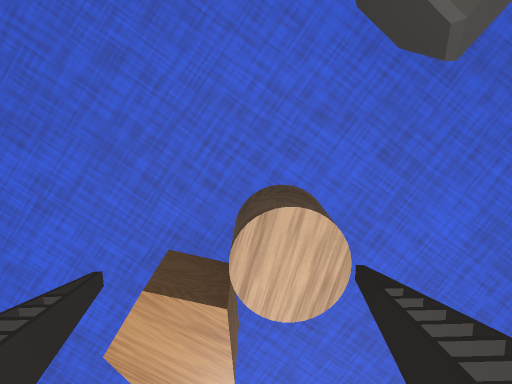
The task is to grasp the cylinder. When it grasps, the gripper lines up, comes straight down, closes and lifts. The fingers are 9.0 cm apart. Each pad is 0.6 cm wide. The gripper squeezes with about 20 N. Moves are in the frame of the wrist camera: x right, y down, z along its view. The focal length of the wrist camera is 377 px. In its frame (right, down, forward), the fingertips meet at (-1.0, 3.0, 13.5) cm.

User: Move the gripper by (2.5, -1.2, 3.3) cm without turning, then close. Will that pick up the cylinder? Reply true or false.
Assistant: true

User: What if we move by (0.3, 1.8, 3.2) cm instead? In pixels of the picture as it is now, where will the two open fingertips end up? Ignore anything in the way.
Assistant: (139, 302) and (343, 297)

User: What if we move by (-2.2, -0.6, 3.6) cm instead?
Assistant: (86, 246) and (286, 241)
